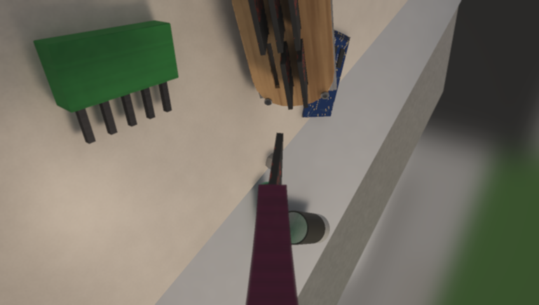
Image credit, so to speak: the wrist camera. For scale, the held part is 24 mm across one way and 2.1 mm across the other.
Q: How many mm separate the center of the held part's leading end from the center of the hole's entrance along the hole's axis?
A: 68.1 mm
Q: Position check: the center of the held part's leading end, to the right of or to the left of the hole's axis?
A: right
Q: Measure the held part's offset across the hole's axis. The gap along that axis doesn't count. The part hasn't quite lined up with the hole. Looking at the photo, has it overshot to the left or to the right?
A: It has overshot to the right.
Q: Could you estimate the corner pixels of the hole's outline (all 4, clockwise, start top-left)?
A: x=265, y=44, x=271, y=43, x=279, y=87, x=275, y=88
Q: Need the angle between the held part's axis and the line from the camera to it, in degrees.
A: 47.8°
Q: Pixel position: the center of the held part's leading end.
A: x=279, y=159
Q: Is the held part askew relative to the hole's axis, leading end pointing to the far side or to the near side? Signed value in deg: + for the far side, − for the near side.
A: -1.0
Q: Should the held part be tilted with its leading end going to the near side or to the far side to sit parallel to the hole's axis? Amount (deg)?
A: far side, 1.0°
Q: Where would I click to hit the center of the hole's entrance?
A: x=273, y=67
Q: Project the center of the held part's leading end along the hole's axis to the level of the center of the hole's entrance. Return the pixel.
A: x=285, y=53
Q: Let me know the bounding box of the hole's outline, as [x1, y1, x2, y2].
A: [265, 43, 279, 88]
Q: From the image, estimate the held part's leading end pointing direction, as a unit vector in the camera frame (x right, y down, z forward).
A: [0.12, -0.73, 0.68]
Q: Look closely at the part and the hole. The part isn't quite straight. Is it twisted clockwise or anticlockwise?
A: clockwise
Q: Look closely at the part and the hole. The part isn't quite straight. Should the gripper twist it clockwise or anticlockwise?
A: anticlockwise
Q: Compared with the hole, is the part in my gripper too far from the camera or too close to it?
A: It's too close to the camera.
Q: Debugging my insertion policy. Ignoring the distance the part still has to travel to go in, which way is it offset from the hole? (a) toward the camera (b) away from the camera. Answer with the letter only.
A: a
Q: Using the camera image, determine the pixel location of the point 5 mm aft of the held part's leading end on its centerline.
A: x=277, y=171
